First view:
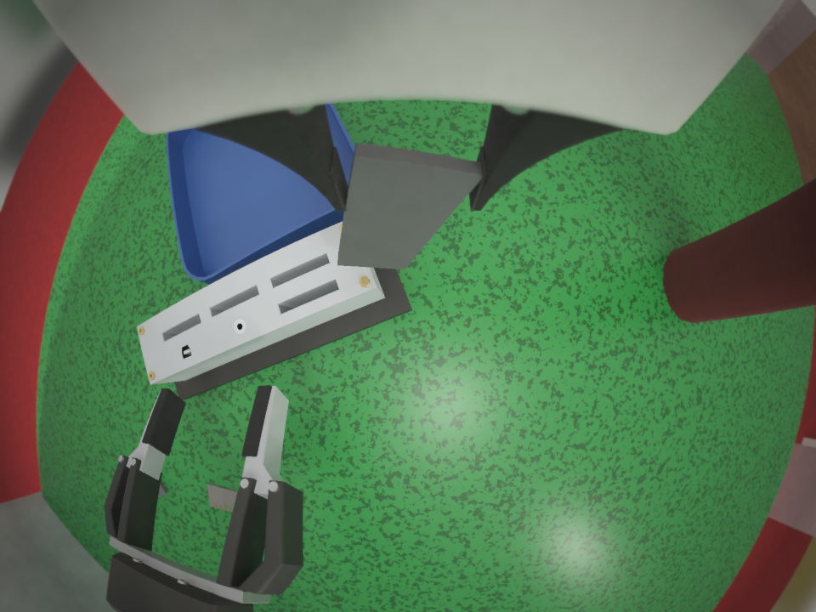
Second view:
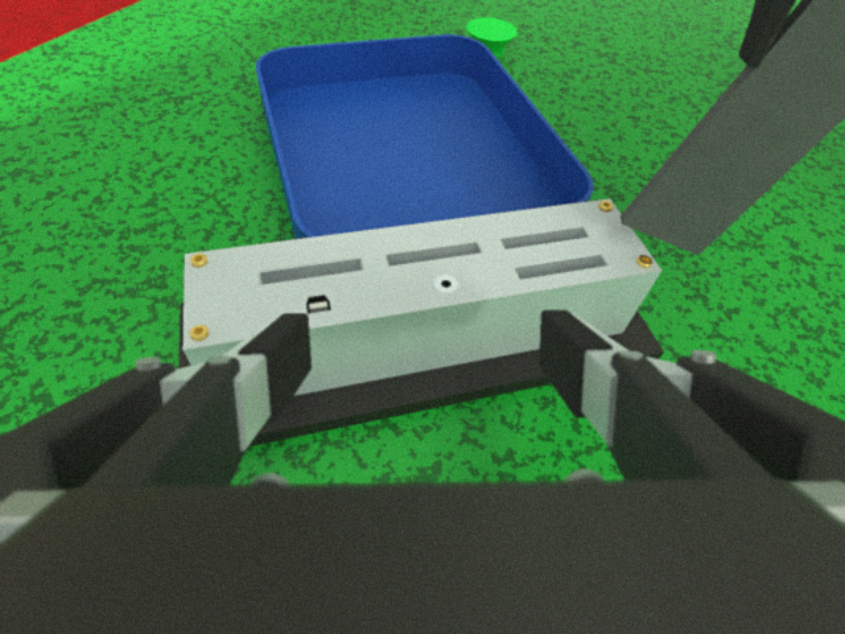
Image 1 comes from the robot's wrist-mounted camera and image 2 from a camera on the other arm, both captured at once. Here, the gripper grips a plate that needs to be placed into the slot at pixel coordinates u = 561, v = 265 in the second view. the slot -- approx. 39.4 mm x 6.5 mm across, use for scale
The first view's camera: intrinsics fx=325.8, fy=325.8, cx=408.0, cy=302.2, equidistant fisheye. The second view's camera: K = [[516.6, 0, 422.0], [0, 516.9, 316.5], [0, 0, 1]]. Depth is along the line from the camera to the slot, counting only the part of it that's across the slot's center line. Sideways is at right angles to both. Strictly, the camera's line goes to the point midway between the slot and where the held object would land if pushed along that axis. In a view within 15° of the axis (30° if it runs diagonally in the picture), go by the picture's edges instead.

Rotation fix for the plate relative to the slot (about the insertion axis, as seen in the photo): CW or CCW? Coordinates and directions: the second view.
CCW

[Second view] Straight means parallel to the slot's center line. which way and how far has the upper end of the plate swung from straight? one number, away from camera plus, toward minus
+10.7°

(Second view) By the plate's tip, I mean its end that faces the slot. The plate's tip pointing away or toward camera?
toward

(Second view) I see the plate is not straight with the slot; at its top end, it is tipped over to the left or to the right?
It is tipped to the right.

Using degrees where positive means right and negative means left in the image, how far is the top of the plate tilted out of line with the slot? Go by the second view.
13.4°

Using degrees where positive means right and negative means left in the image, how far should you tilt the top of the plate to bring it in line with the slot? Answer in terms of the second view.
-13.4°

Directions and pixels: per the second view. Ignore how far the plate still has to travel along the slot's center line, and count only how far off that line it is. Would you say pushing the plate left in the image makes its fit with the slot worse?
No

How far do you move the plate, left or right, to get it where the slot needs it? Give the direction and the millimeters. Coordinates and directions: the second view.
29.8 mm left

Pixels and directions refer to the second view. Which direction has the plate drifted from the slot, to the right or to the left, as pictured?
It has drifted to the right.

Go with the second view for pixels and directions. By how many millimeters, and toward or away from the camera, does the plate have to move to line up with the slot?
31.8 mm toward the camera.
